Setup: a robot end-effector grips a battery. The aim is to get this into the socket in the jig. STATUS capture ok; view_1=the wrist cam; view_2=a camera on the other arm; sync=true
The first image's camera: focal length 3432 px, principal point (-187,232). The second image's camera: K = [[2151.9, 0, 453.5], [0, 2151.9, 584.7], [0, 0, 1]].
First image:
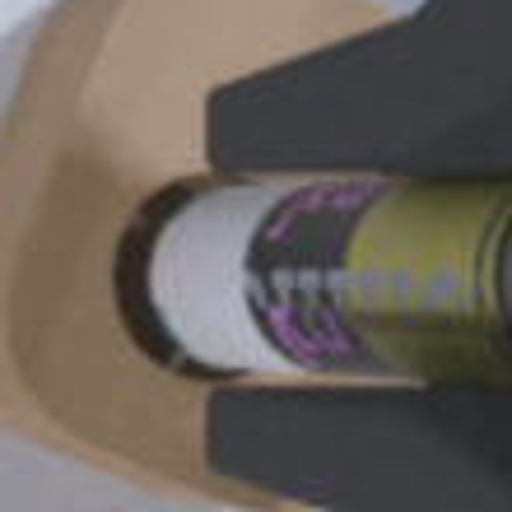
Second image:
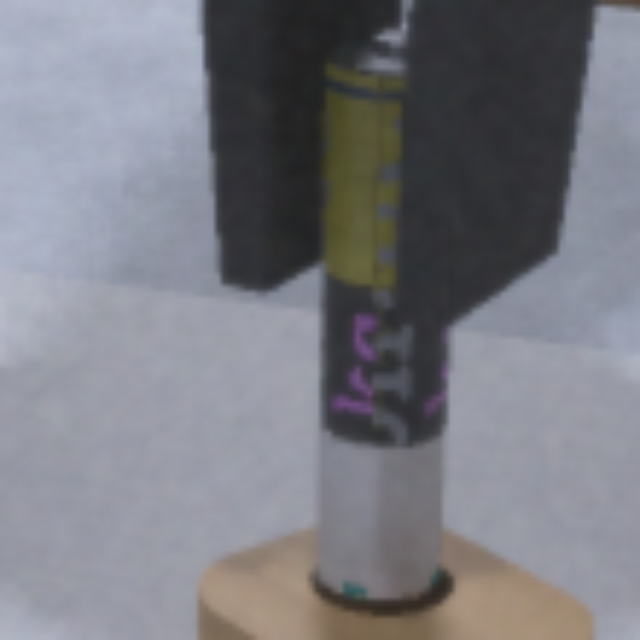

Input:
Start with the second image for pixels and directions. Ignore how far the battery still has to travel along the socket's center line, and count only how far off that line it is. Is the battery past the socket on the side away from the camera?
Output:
No
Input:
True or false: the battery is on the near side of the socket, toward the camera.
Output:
True
